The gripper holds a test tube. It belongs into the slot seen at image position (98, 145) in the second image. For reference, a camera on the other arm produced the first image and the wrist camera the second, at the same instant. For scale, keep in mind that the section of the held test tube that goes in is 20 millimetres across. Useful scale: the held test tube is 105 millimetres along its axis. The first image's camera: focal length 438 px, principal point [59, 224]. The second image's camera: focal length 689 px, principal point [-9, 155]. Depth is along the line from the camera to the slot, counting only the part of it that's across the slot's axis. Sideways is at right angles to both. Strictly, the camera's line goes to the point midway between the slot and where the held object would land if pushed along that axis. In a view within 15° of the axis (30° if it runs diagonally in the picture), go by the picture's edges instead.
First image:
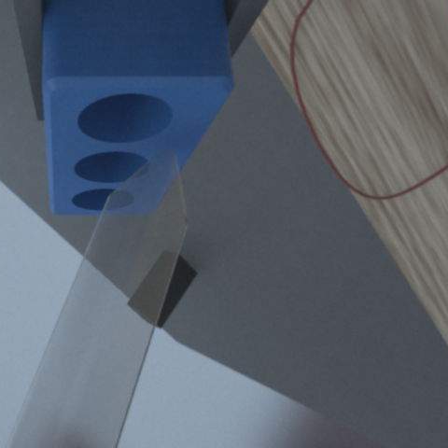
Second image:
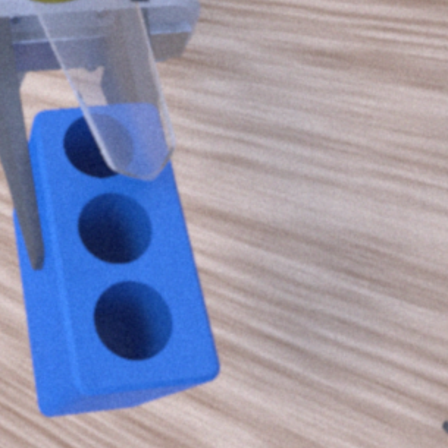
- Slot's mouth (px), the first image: [124, 120]
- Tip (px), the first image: [167, 156]
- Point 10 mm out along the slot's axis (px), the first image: [126, 159]
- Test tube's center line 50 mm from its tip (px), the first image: [100, 338]
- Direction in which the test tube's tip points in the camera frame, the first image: [0.38, -0.83, 0.40]
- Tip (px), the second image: [149, 173]
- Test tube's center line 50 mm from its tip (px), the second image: [114, 80]
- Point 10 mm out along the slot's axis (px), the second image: [105, 130]
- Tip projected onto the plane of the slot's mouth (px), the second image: [146, 177]
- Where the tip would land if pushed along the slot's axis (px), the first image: [166, 144]
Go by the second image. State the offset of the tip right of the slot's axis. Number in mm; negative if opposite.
17.2
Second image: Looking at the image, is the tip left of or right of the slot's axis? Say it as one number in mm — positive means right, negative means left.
17.2
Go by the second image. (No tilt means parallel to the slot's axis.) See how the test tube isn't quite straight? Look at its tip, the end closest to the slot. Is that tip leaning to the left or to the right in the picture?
Right
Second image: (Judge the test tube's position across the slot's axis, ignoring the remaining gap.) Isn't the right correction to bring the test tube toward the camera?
No
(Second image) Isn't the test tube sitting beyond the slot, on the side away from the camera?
No
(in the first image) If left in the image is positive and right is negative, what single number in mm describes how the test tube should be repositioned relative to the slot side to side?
+9.7 mm
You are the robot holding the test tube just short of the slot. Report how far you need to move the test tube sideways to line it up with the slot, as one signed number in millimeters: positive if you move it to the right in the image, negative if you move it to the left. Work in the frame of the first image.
-9.7 mm
